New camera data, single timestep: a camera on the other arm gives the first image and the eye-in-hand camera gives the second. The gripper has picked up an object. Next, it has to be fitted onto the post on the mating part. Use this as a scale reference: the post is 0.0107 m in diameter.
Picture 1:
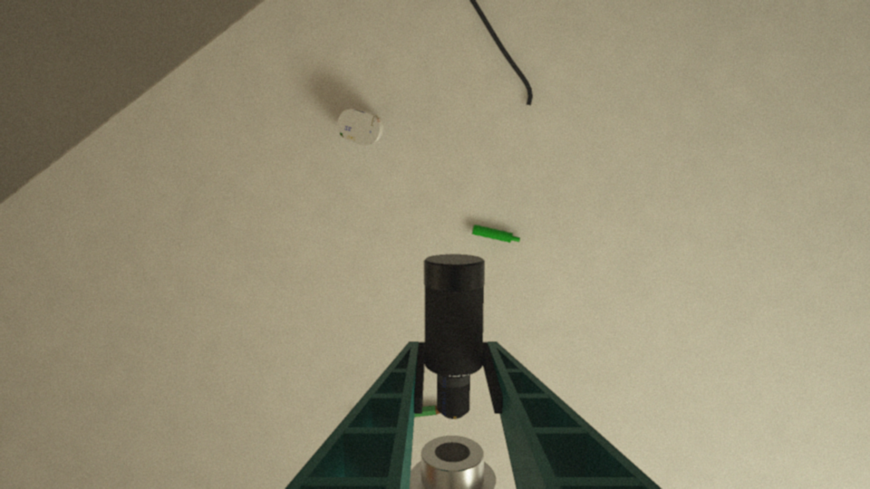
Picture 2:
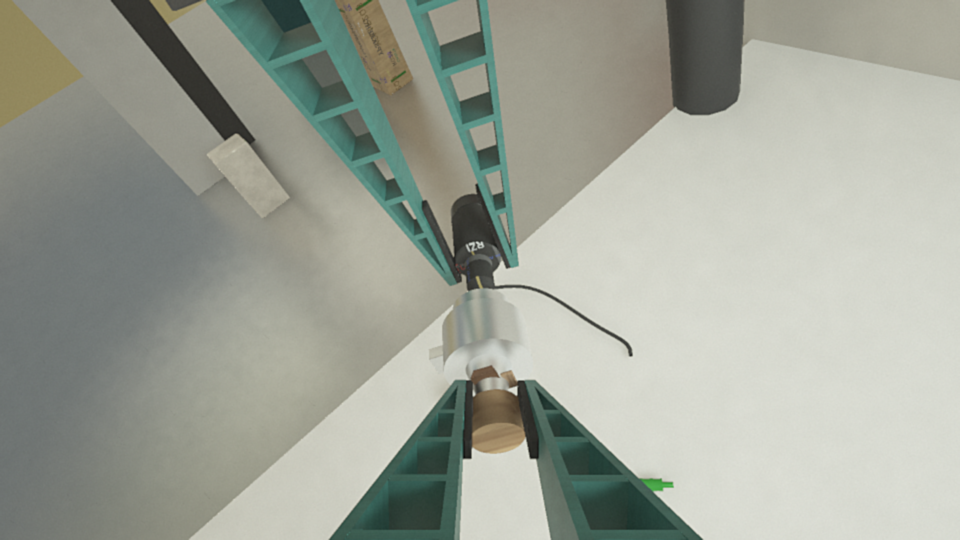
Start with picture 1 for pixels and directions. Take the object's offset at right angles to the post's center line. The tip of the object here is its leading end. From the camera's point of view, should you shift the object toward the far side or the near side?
The far side
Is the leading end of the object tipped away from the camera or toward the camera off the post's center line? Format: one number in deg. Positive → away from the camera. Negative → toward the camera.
0
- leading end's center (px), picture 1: [452, 451]
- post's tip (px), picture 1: [453, 413]
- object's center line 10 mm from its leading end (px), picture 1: [452, 480]
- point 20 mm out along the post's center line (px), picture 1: [453, 470]
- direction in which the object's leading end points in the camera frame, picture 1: [-0.01, -0.99, -0.15]
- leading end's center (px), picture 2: [481, 309]
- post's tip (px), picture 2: [481, 290]
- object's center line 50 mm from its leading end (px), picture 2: [497, 434]
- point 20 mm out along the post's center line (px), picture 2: [485, 329]
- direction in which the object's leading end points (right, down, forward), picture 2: [-0.09, -0.66, 0.75]
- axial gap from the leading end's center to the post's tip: 12 mm
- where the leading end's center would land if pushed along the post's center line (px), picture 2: [478, 286]
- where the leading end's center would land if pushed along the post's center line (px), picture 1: [452, 417]
